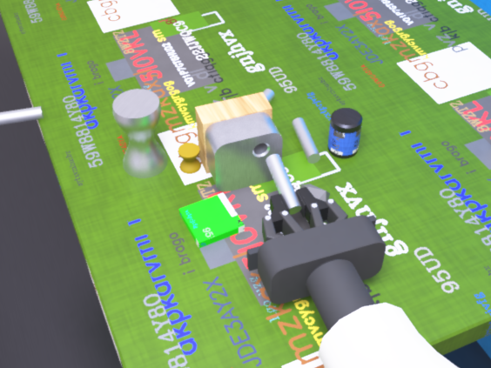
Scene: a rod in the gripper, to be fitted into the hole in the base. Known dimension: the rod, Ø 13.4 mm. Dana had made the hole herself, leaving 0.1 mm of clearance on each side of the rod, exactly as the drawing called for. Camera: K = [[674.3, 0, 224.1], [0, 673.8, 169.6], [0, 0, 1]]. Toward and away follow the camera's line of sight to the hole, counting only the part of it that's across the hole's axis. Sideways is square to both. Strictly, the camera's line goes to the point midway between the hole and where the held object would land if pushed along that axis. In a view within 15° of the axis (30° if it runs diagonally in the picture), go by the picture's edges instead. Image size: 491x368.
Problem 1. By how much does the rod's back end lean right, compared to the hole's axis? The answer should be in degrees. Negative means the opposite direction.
-5
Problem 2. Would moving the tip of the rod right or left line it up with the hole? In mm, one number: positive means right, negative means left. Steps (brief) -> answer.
Leading end at (272, 158), hole at (261, 150)
Gap along the axis ≈ 17.1 mm
Pushed straight in, it lands at (266, 146)
Its miss has a component of 6.1 px right
Scale that way ≈ 1.09 px/mm
Offset = 6.1 / 1.09 = 5.6 mm
So: -5.6
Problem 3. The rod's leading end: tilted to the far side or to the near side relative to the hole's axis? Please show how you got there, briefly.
If it were straight, the rod would be seen about 48° from end-on
It's seen about 59° from end-on
Its back end leans 59 - 48 = 11° to the far side, so its leading end points to the near side
So: near side
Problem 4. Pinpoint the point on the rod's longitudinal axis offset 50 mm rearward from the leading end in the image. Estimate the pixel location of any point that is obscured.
(291, 204)
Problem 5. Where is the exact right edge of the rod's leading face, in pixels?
(279, 155)
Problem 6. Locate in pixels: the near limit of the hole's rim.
(258, 145)
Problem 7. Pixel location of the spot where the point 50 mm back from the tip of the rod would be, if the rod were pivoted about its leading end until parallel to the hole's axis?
(293, 196)
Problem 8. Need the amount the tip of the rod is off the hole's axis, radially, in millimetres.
5.7 mm
